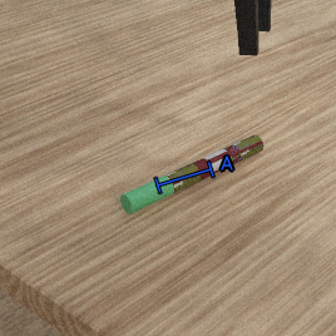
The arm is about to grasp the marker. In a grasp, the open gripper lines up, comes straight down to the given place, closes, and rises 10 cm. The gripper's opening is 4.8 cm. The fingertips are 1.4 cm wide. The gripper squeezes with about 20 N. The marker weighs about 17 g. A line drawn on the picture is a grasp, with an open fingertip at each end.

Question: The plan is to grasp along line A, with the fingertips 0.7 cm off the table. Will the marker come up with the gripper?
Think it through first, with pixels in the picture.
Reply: Open fingertips: [158, 185] and [210, 169]
Way in: a finger hits the marker at [155, 182].
Answer: No.
